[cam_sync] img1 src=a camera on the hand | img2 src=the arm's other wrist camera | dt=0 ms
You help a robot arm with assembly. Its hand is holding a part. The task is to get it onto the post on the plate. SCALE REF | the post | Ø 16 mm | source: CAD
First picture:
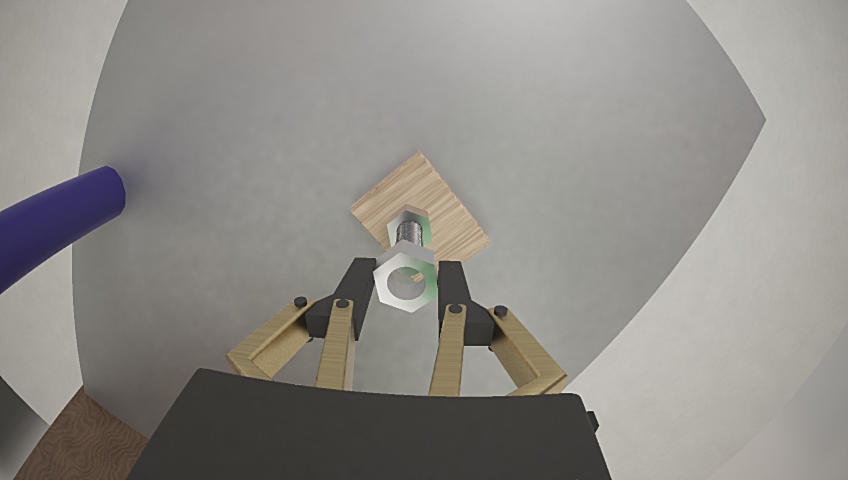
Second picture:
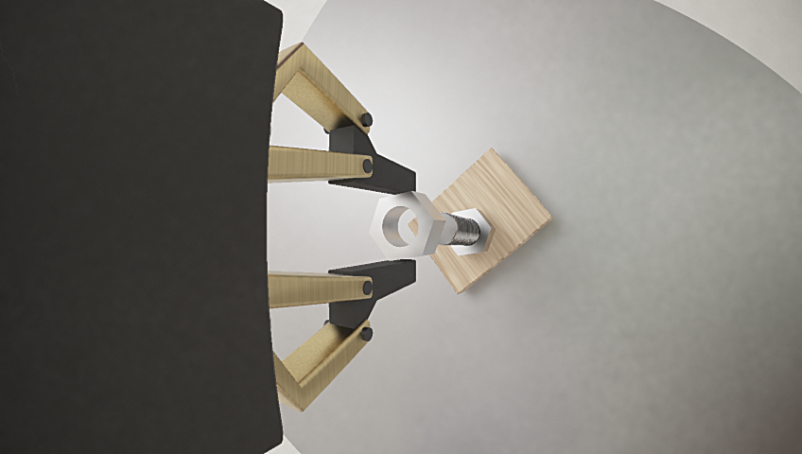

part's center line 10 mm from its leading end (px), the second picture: (403, 226)
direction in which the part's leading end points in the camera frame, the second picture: [0.47, 0.00, 0.88]
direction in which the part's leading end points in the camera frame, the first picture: [0.03, -0.39, 0.92]
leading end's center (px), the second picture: (414, 226)
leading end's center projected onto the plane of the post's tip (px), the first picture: (408, 252)
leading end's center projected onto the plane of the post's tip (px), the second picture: (430, 228)
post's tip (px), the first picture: (408, 263)
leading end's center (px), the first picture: (408, 268)
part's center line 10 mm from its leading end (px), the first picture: (406, 279)

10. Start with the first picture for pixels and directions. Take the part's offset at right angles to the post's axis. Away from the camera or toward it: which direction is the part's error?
Toward the camera.

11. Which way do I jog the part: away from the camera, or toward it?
away
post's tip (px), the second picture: (441, 228)
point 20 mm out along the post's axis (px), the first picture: (408, 283)

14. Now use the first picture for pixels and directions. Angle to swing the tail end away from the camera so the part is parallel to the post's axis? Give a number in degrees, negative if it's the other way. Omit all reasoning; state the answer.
0
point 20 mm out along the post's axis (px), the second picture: (423, 226)

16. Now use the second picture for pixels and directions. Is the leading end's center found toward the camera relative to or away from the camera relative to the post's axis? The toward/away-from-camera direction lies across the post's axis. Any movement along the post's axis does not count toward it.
away

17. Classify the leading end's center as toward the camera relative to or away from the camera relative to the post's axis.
away
